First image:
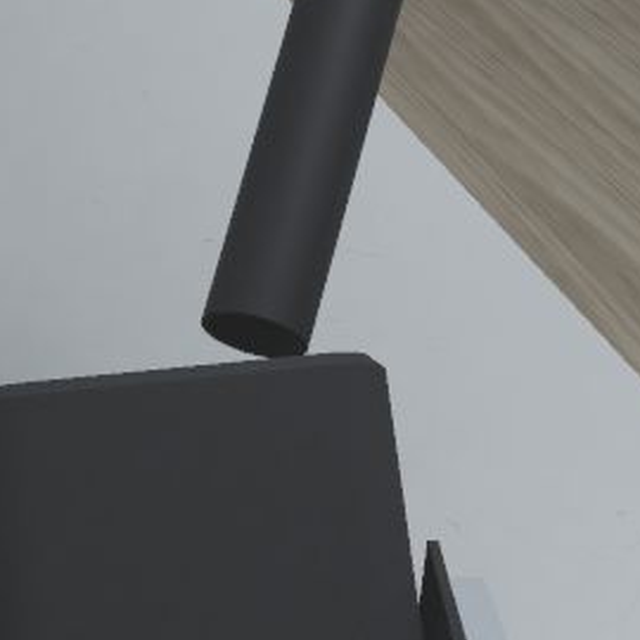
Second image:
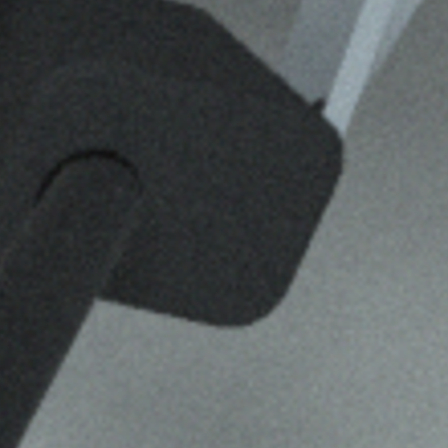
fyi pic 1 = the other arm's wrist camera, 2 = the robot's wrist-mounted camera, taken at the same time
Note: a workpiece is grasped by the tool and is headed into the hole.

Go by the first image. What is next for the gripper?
Tilt the workpiece's rear end 22.2 degrees left and 9.8 degrees to the near side, pivoting on its tip. Move the workpiece 1 mm left and 1 mm to the far side. Then push it straight in.
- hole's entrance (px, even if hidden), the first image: (247, 388)
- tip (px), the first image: (254, 336)
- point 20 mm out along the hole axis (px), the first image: (216, 158)
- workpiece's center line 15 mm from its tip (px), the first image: (298, 177)
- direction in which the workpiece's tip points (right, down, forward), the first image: [-0.27, 0.95, -0.18]
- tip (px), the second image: (93, 204)
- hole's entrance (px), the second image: (88, 202)
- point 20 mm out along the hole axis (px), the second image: (141, 273)
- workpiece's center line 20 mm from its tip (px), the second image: (57, 266)
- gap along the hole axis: 4 mm
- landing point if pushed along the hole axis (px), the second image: (83, 191)
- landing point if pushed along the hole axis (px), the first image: (260, 385)

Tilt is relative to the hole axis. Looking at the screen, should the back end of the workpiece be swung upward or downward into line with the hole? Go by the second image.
downward

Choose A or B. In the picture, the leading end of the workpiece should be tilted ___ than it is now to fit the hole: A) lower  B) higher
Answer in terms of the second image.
B
